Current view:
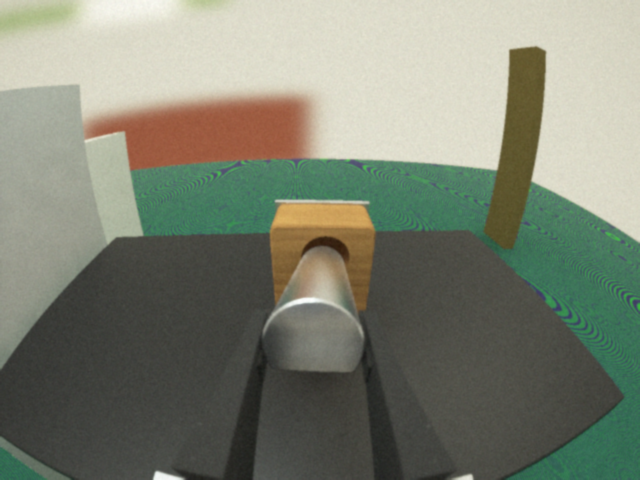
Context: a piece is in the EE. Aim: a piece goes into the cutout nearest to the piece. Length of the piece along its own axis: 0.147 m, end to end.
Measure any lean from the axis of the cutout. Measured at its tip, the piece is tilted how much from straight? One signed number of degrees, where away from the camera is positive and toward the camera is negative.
+21°
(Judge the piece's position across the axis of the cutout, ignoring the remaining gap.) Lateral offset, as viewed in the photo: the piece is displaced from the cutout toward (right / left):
Left
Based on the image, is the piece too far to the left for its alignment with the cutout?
Yes
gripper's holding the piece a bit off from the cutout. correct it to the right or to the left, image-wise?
to the right
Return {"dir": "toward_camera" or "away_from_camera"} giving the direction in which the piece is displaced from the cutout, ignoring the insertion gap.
{"dir": "away_from_camera"}
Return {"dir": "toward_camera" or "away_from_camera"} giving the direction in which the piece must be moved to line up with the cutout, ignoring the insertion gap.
{"dir": "toward_camera"}
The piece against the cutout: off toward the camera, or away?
away
